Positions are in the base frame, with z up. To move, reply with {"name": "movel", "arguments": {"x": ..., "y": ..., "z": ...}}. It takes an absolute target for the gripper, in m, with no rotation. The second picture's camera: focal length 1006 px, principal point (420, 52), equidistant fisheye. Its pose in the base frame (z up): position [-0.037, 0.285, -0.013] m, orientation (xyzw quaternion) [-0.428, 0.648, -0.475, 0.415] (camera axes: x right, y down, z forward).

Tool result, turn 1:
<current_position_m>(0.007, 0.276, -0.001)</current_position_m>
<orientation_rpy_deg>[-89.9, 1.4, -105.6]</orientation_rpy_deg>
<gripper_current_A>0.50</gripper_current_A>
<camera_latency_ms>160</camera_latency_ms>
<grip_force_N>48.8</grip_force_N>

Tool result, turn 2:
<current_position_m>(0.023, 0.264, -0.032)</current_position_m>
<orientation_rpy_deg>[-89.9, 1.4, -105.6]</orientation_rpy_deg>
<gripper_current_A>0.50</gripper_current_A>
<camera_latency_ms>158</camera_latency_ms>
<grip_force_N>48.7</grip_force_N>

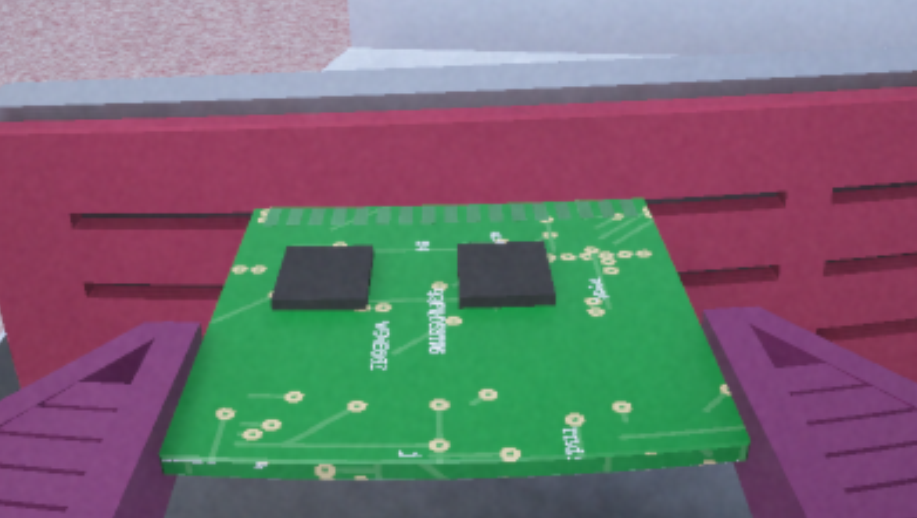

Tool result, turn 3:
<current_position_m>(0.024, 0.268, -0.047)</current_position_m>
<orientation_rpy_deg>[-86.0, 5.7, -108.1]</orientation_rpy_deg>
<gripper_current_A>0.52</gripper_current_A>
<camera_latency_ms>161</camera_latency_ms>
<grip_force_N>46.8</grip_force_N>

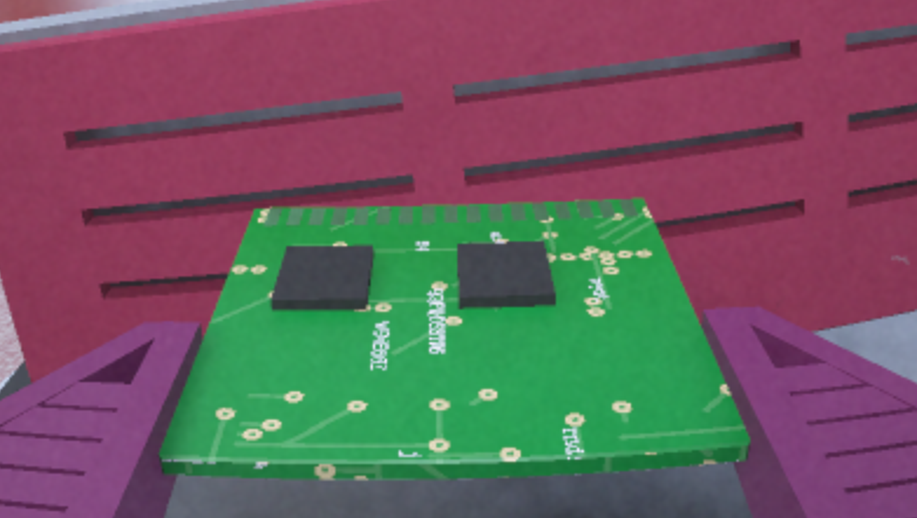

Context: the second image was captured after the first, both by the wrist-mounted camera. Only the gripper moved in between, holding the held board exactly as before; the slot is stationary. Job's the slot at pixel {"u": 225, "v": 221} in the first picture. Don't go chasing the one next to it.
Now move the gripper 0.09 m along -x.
{"name": "movel", "arguments": {"x": -0.066, "y": 0.268, "z": -0.047}}
